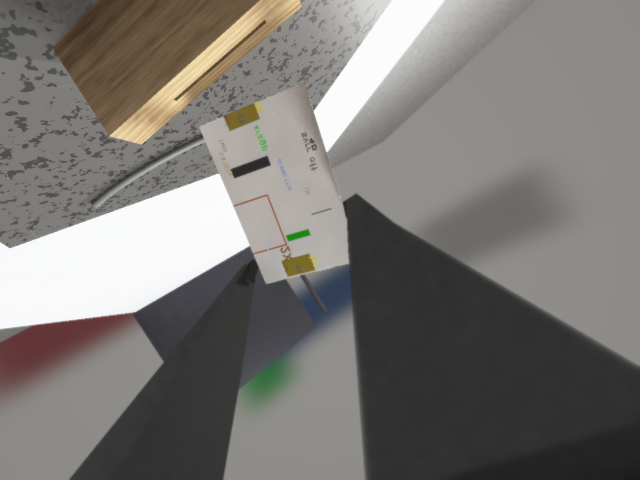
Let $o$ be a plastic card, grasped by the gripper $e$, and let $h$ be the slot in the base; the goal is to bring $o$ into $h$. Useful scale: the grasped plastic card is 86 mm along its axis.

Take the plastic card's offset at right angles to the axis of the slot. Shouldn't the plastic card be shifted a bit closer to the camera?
No
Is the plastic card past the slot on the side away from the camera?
No
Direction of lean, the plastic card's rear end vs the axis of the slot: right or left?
Left
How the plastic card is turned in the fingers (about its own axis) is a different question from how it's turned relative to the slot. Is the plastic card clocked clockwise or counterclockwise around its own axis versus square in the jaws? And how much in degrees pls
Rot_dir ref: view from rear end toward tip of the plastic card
Counterclockwise, 1 deg
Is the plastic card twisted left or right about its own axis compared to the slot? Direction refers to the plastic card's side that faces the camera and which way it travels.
Left
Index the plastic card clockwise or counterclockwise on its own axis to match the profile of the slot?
Clockwise
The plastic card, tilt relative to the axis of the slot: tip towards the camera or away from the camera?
Towards
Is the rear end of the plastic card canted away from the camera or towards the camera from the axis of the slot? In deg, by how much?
Away, 14 deg
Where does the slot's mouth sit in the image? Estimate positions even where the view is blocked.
(218, 62)
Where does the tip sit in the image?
(249, 105)
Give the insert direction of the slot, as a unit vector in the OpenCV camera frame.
[-0.53, -0.84, -0.02]
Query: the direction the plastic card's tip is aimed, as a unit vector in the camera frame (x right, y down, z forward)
[-0.32, -0.91, -0.27]
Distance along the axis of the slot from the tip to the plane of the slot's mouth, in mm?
25 mm
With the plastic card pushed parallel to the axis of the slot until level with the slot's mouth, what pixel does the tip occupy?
(219, 57)
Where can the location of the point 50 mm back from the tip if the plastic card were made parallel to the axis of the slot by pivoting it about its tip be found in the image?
(308, 199)
